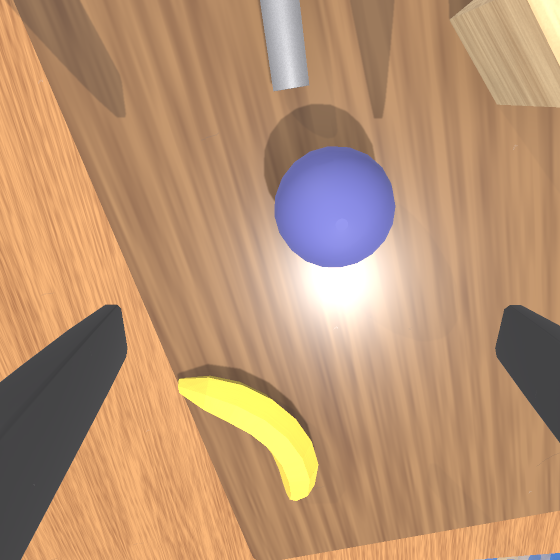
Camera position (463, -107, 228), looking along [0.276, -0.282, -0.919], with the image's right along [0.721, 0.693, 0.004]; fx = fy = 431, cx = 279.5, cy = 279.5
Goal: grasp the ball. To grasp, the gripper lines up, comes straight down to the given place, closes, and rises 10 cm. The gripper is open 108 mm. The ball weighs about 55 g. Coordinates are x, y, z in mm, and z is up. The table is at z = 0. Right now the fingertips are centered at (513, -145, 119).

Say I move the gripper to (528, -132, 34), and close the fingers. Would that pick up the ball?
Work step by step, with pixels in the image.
Open fingertips: (225, 240) and (455, 240)
Their height above the table: 34 mm
Way in: clear.
The fingers overlap it by 21 mm from their tips.
Width at the pads: 51 mm
Once gripped, the pads press on it about 20° from head-on.
Weight: about 55 g
Center of mass: (333, 208), 14 mm horizontally from the middle of where it's gripped
The pads can hold that.
Answer: Yes
